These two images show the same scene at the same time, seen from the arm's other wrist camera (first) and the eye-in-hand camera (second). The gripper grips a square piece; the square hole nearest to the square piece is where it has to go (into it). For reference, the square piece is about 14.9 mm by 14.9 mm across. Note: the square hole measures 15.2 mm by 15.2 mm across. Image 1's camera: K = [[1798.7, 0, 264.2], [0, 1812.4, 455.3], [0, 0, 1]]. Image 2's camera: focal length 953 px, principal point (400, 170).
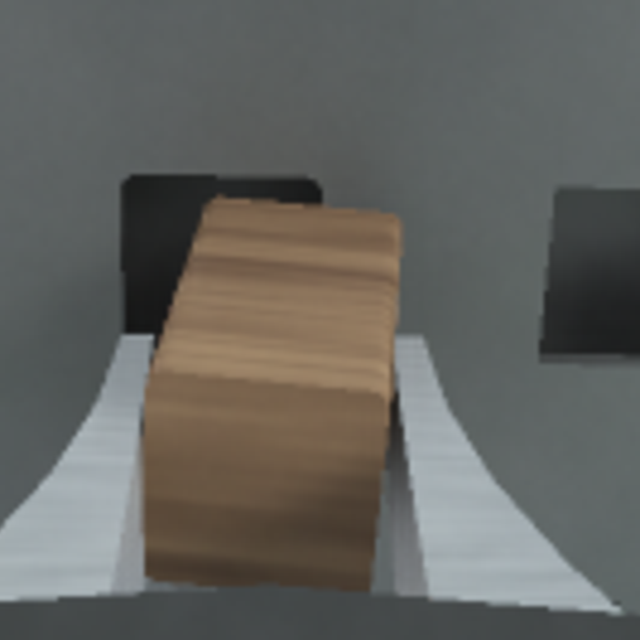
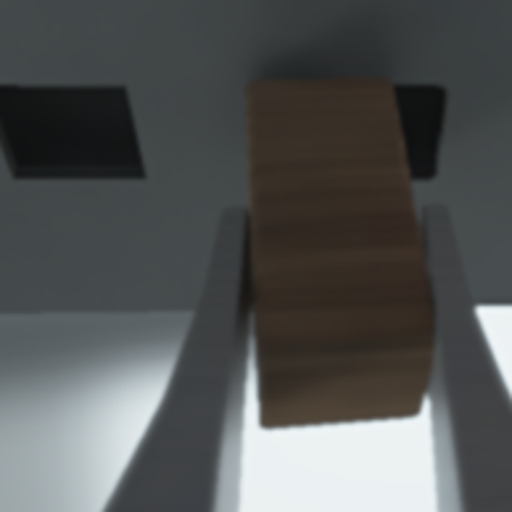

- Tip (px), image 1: (297, 297)
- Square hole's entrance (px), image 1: (220, 271)
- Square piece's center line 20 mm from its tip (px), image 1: (274, 416)
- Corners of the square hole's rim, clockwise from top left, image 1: (119, 173), (323, 177), (316, 363), (123, 359)
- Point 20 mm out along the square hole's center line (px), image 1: (212, 388)
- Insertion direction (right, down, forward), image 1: [0.01, -0.48, 0.88]
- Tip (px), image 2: (317, 130)
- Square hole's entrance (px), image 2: (372, 135)
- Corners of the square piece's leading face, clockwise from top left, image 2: (244, 80), (393, 77), (381, 173), (247, 178)
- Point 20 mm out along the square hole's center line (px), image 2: (379, 290)
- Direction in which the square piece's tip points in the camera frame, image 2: [-0.13, -0.75, 0.64]
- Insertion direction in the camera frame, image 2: [-0.05, -0.76, 0.65]
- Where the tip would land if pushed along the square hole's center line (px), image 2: (317, 124)
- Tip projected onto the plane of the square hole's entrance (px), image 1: (297, 293)

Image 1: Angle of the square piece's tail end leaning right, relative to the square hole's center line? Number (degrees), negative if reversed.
-5

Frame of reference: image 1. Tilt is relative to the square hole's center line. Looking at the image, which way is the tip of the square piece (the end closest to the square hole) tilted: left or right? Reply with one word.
right

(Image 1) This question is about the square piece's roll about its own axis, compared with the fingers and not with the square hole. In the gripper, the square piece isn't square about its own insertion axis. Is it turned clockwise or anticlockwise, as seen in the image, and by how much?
clockwise, 3°

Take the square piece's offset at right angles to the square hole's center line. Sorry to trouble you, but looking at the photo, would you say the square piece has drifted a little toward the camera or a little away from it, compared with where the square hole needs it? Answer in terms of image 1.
away

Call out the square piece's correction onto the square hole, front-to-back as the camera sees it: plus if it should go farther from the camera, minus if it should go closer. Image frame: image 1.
-1.6 mm

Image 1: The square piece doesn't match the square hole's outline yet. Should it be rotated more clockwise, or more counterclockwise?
It should be rotated more counterclockwise.

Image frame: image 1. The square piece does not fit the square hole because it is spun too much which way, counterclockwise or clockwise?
clockwise
